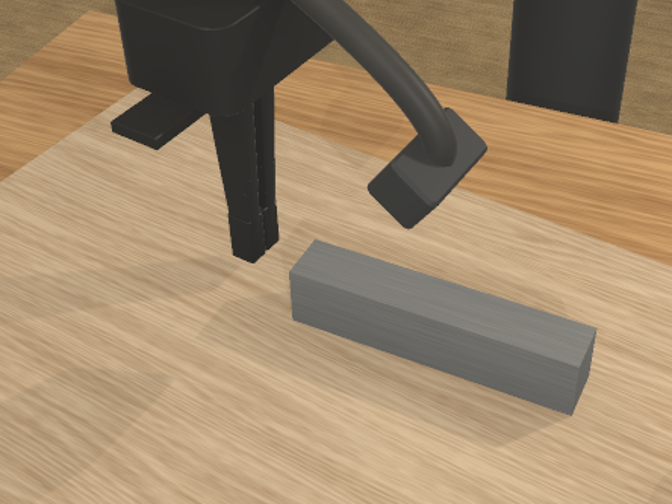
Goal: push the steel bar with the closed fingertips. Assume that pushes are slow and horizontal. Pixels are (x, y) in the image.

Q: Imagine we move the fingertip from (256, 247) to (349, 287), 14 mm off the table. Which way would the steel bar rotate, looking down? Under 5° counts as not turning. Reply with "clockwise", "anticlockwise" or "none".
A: none
